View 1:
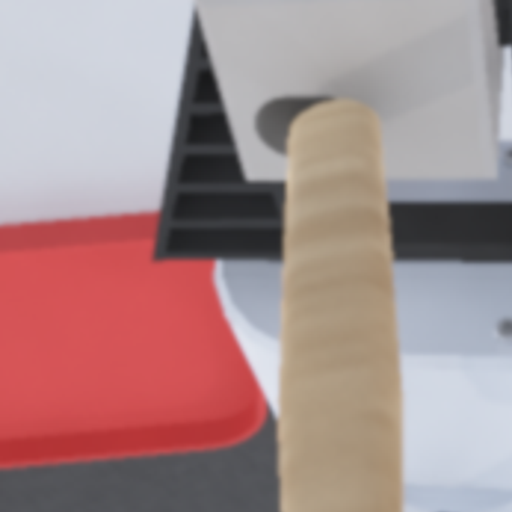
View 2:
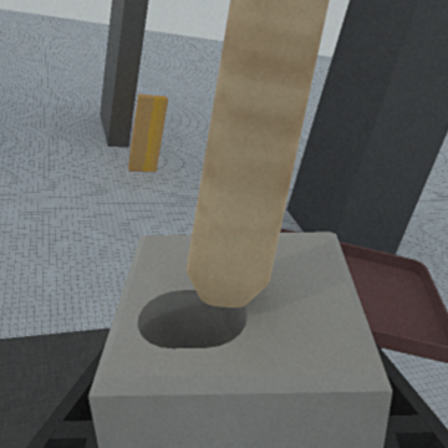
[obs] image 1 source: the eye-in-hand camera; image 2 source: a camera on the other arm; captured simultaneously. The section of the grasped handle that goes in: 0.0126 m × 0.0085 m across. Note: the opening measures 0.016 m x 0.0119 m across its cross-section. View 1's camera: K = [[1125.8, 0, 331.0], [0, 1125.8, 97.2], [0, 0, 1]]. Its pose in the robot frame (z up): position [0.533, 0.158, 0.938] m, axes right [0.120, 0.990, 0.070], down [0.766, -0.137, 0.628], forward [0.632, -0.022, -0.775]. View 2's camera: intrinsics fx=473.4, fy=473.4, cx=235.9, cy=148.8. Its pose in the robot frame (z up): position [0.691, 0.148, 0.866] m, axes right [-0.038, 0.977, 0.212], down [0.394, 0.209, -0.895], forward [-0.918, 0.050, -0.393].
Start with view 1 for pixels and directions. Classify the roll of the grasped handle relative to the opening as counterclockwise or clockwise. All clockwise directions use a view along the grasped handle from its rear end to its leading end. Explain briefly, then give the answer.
Across its leading end, its midline runs from [308, 122] to [361, 110]
Matched to the opening, that would run from [308, 119] to [361, 112]
So it's rolled about 6° counterclockwise
Answer: Counterclockwise
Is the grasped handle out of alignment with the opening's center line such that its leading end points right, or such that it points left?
Left
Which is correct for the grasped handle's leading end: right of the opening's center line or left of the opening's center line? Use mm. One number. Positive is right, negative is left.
3.2
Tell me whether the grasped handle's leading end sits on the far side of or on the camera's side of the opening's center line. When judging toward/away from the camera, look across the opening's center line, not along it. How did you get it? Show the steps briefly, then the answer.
View 1: leading end at [334, 116], opening at [308, 127]
View 2: leading end at [223, 297], opening at [192, 316]
Let g be the gap along the axis, d the offset away from view 1's camera, and s the offset to the right in view 1
s ≈ 3.2 mm
In view 1 it looks -2.5 mm out along the axis: 0.68 g + 0.73 d - 0.01 s = -2.5
In view 2 it looks 2.4 mm out along the axis: 0.74 g - 0.6 d - 0.31 s = 2.4
Solving: g = 1.0 mm, d = -4.4 mm
Answer: Camera's side
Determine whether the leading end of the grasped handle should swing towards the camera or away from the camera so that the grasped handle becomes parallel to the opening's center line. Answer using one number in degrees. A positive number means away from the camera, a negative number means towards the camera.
-12
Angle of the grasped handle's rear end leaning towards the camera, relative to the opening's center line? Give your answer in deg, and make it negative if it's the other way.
12
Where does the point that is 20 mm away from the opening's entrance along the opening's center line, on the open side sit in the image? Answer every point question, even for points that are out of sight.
[282, 230]
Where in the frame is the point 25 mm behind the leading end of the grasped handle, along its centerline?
[337, 224]
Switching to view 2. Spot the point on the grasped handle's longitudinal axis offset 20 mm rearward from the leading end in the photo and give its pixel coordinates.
[247, 172]
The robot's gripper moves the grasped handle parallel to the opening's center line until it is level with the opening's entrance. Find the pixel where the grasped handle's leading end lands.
[223, 302]
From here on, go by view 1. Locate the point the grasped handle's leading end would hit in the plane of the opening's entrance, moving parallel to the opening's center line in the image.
[336, 111]
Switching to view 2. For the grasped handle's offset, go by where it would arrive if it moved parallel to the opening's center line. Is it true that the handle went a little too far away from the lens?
Yes
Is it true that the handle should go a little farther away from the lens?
No
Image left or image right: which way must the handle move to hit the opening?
Image left
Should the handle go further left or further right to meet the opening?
left
